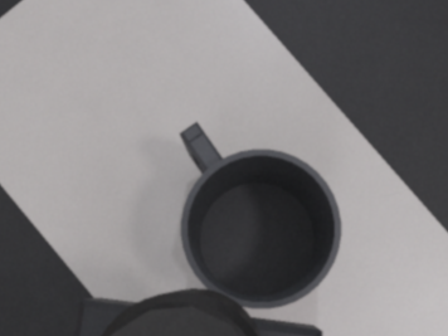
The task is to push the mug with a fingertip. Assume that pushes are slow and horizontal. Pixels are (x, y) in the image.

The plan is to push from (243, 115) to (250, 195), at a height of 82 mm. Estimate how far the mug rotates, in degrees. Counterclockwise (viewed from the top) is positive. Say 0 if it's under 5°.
0

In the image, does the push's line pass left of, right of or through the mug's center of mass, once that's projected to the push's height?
Through it

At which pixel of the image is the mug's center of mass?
(252, 227)

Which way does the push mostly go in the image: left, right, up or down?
down
